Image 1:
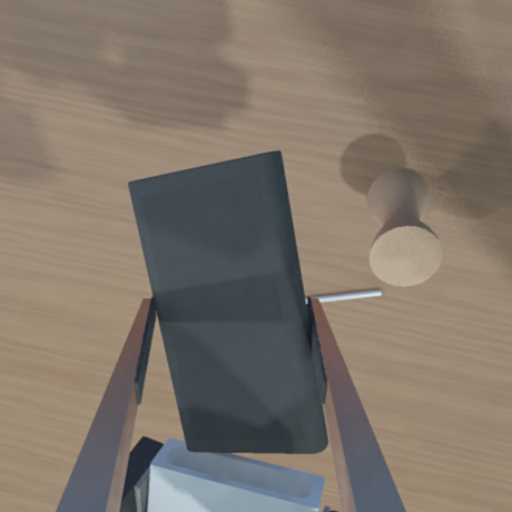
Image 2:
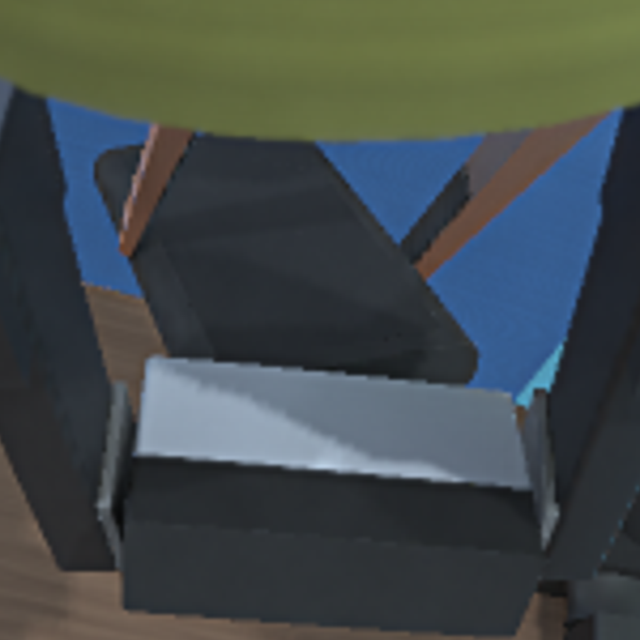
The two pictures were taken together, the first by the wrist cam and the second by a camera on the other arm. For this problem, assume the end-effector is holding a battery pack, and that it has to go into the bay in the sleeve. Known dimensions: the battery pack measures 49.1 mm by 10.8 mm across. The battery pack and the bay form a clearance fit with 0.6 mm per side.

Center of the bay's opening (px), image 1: (238, 470)
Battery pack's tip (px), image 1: (255, 445)
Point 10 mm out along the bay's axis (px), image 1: (242, 445)
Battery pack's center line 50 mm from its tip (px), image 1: (226, 299)
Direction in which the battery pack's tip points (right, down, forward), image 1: [0.19, 0.96, 0.22]
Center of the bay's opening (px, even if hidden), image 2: (324, 418)
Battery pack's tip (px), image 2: (345, 391)
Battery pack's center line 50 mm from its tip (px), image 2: (254, 241)
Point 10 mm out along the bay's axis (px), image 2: (323, 378)
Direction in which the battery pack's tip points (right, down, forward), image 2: [0.35, 0.69, -0.63]
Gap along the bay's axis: 9.6 mm
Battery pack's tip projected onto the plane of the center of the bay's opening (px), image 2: (347, 430)
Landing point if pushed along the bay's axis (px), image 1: (251, 470)

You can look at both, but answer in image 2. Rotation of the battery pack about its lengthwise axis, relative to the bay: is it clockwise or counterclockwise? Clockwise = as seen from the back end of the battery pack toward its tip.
Clockwise

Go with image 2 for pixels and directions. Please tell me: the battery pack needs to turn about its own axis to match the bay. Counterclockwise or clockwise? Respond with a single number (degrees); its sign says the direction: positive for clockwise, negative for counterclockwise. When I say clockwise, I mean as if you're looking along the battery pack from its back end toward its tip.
-7

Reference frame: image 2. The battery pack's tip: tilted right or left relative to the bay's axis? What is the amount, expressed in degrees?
Right, 19°

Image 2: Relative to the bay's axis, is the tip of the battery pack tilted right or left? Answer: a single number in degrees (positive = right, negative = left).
+19

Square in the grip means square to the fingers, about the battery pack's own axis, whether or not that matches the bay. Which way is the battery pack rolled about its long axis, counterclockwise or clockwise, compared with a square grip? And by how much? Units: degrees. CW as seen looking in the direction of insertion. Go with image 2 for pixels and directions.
Clockwise, 23°

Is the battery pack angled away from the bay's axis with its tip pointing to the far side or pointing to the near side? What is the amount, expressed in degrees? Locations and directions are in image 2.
Far side, 1°

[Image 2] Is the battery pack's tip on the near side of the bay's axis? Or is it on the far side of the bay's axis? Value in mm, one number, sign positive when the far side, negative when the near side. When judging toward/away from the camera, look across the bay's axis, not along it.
+2.8

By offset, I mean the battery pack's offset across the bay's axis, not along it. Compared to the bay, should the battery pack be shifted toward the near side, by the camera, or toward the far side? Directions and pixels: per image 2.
Toward the near side, 2.8 mm.

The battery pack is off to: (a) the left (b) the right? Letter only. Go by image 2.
b
